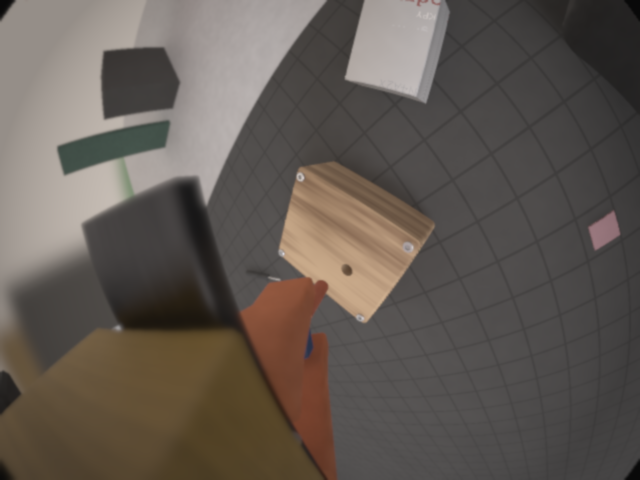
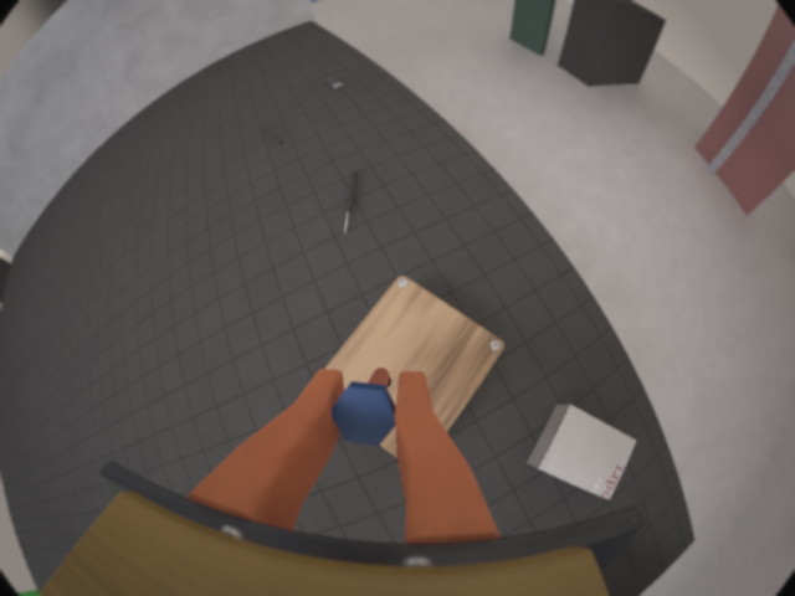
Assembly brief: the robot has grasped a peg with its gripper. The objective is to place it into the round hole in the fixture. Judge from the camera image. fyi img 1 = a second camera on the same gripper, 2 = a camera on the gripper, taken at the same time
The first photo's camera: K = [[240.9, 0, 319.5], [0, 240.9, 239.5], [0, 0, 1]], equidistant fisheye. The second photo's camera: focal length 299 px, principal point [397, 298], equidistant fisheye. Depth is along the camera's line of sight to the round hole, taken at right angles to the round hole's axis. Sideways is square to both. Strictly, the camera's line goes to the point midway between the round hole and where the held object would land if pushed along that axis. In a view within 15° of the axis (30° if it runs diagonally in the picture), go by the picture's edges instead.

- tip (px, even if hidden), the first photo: [322, 285]
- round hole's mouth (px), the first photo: [346, 270]
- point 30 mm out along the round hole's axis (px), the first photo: [318, 292]
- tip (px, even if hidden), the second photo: [381, 374]
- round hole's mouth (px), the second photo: [383, 381]
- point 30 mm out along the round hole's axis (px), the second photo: [375, 375]
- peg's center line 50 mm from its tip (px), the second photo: [364, 414]
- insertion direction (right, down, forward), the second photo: [0.08, 0.35, 0.93]
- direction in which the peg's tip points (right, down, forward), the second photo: [0.06, -0.01, 1.00]
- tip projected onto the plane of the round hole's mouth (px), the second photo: [387, 379]
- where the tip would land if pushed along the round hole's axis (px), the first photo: [345, 267]
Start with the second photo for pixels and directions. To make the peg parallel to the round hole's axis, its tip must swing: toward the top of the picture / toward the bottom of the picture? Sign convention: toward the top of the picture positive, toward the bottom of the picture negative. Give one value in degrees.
-21.0
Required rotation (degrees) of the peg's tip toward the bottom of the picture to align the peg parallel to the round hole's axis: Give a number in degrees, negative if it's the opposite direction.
21.0
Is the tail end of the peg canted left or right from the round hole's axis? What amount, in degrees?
right, 1.0°
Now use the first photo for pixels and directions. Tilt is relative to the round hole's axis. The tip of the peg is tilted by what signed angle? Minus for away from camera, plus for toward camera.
-18.1°
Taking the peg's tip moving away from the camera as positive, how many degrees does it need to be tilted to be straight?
-18.1°
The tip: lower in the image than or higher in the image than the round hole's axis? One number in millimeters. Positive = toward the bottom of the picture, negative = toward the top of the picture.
-2.1
